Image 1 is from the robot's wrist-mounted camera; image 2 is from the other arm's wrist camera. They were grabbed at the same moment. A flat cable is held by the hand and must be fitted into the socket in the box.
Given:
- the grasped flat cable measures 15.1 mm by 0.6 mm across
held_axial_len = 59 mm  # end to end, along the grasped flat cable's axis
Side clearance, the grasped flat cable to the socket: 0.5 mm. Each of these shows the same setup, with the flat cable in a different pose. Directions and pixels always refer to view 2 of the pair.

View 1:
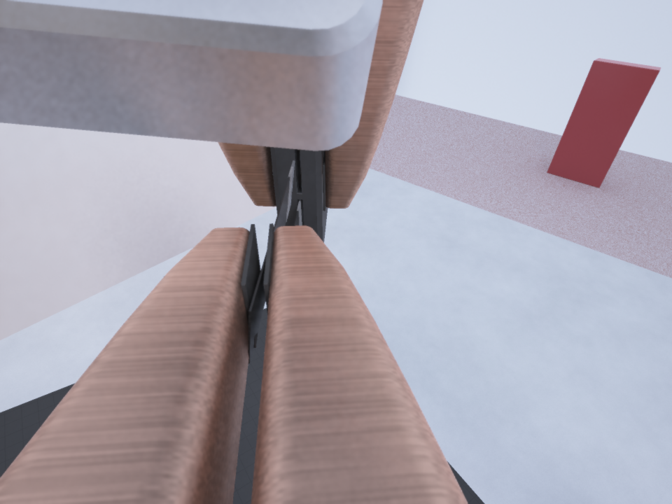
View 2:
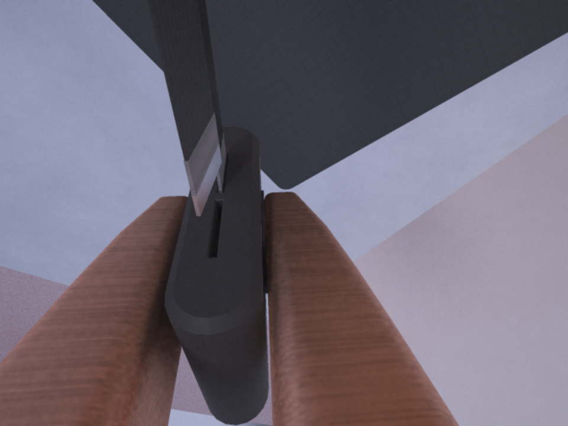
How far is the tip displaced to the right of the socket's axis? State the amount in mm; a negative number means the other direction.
0.2

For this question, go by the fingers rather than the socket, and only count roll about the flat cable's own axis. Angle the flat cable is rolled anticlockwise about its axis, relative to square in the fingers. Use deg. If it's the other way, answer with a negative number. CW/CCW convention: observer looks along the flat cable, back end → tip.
-7.5

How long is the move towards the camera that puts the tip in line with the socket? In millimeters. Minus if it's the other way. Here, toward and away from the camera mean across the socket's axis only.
-1.6

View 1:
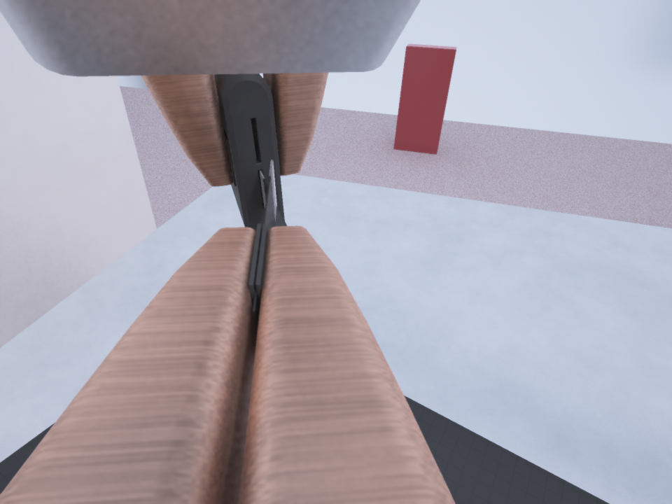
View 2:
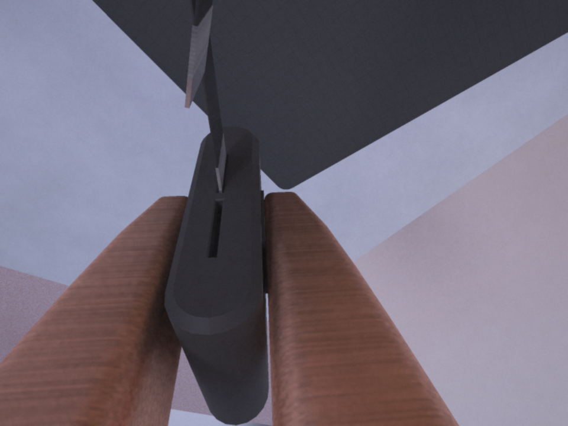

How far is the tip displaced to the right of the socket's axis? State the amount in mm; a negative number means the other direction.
0.8

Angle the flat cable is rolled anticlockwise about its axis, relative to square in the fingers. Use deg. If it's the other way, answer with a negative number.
0.0

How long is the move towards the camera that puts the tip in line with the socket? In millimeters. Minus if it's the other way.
2.9
